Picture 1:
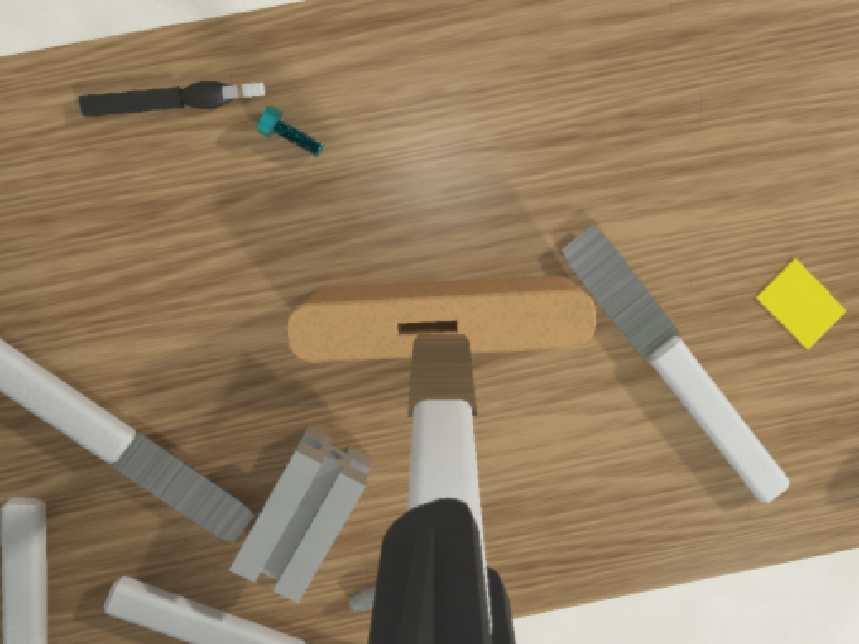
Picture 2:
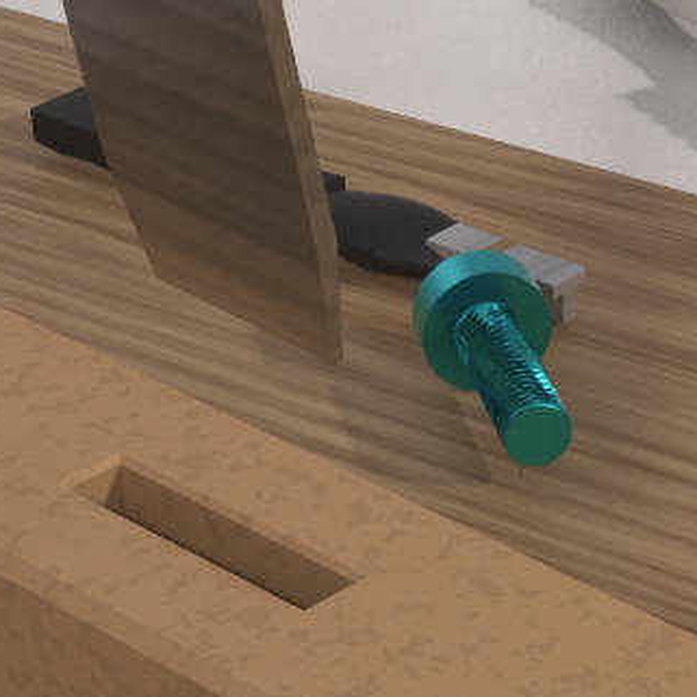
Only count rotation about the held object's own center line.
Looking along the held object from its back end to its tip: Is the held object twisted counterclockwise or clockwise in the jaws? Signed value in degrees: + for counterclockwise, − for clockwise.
-20.1
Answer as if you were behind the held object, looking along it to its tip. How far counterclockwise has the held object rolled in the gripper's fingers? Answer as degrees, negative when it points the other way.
-20.1
